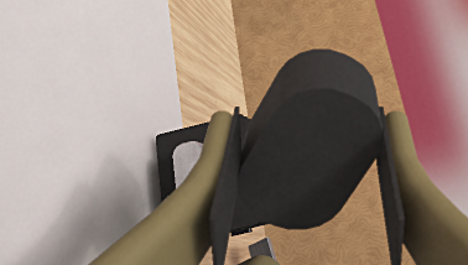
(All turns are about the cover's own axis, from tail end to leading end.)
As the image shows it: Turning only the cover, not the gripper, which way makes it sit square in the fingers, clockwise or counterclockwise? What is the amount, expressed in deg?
counterclockwise, 28°
